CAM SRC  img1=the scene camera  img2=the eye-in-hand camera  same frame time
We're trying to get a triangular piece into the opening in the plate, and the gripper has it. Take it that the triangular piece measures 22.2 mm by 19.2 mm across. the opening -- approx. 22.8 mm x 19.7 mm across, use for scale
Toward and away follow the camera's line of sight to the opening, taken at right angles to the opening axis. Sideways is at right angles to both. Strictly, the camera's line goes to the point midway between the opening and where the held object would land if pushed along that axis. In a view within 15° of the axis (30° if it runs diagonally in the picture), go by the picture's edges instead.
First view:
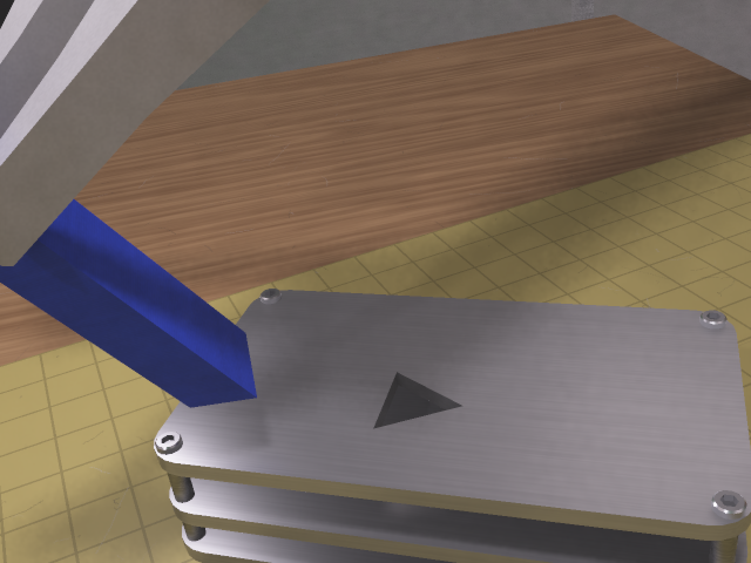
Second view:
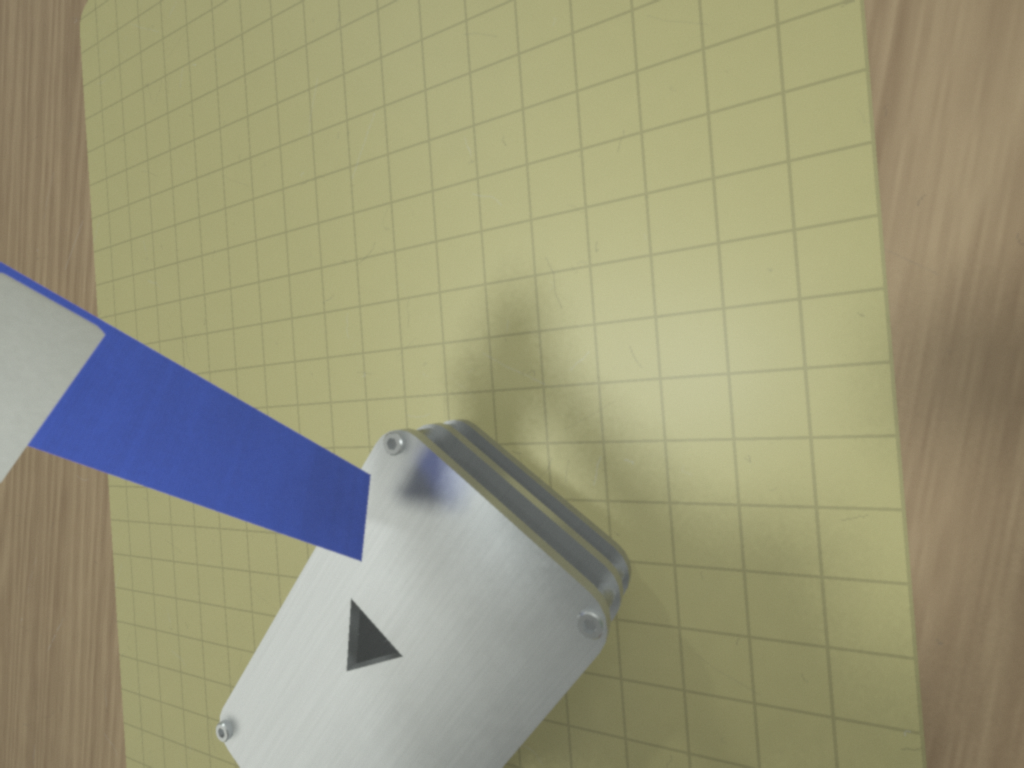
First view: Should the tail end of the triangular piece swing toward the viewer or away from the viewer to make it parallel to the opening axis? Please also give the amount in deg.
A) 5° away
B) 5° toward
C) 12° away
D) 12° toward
C
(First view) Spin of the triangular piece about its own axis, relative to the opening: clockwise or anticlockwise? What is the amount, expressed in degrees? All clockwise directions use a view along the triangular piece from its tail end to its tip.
35° clockwise
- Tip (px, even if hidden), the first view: [234, 381]
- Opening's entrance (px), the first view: [411, 401]
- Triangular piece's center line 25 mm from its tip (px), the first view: [158, 326]
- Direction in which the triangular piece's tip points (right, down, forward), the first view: [0.57, 0.55, 0.61]
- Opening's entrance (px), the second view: [366, 641]
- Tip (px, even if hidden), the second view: [349, 523]
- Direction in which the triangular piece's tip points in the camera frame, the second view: [0.41, 0.52, 0.75]
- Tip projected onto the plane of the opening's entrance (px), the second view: [387, 507]
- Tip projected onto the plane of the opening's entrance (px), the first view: [245, 430]
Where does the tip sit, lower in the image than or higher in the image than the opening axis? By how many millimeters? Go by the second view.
29.4 mm higher
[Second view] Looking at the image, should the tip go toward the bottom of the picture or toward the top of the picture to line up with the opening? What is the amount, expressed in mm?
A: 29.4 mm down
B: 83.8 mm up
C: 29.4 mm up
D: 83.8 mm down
A
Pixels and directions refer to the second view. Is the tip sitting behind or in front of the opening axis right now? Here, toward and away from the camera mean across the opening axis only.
In front
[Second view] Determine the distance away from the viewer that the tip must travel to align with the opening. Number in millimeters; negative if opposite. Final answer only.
28.9
